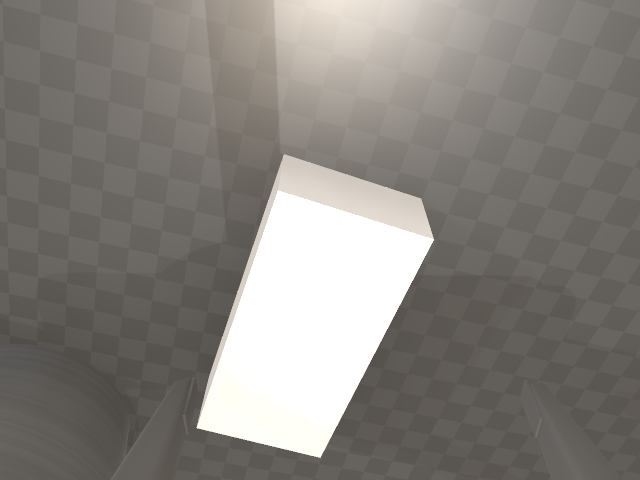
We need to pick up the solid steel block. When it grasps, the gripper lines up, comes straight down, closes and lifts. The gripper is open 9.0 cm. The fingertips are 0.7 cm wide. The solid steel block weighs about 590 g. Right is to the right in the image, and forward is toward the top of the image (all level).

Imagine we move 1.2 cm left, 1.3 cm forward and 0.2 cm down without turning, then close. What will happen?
The fingers miss it, and close on air.

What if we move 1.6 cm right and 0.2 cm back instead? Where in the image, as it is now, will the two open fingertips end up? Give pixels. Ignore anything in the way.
(253, 392) and (576, 395)

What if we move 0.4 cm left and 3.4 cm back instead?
(195, 467) and (488, 470)

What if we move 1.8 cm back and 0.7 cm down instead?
(208, 413) and (504, 416)

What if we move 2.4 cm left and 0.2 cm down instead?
(112, 378) and (432, 381)
